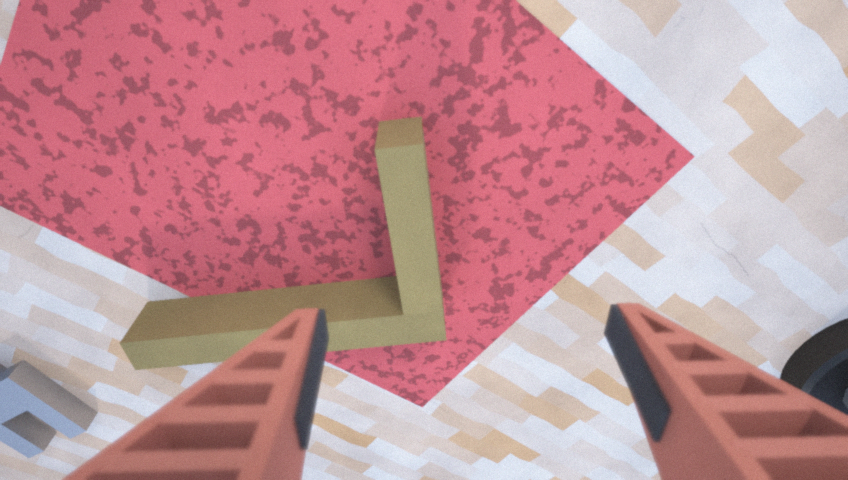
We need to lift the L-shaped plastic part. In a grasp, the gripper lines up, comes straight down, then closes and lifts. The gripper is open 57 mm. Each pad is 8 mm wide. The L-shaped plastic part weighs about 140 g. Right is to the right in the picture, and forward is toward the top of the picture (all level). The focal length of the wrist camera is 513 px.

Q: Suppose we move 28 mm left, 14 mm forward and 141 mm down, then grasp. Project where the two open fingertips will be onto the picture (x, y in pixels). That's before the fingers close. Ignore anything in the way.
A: (303, 71) and (439, 70)

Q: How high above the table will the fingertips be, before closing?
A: 5 mm

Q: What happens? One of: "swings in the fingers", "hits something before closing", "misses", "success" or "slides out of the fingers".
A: misses

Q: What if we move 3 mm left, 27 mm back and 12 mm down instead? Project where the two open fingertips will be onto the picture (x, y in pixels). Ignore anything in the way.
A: (330, 372) and (557, 367)

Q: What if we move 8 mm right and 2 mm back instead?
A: (366, 329) and (642, 324)
